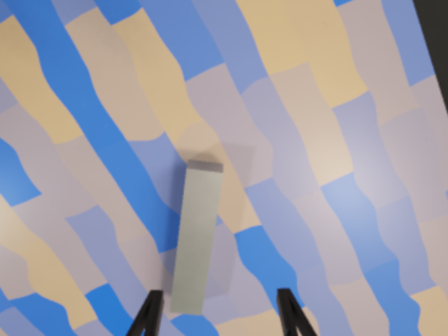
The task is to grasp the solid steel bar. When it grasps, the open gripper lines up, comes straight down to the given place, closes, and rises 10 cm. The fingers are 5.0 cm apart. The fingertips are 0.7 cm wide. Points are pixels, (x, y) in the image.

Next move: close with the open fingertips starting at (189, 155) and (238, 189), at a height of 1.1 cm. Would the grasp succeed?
No.
